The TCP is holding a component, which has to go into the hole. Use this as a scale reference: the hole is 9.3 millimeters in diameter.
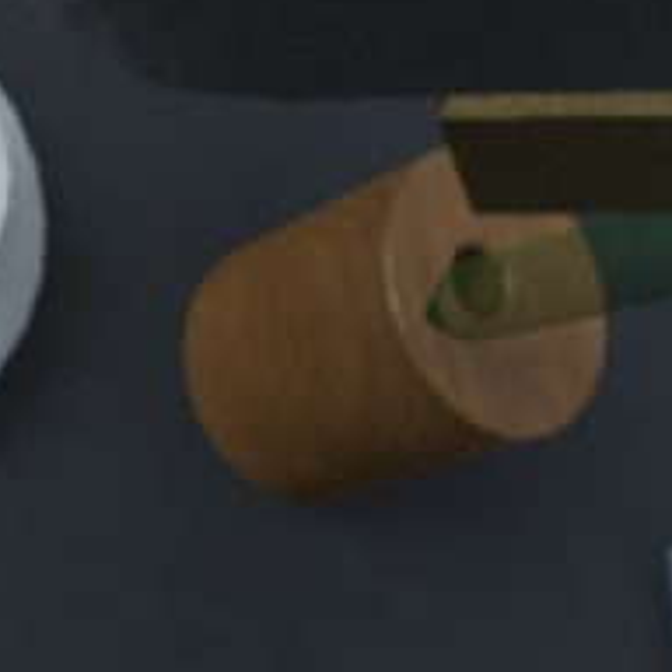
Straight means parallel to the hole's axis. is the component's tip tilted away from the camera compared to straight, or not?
yes

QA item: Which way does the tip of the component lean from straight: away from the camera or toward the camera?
The tip leans 10.4° away from the camera.

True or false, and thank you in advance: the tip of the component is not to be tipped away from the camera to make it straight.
True

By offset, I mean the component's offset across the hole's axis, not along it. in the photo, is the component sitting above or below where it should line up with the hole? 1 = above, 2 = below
2

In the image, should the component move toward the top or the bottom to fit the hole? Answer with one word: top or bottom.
top

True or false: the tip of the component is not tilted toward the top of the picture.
False

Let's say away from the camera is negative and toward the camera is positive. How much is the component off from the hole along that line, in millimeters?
+15 mm
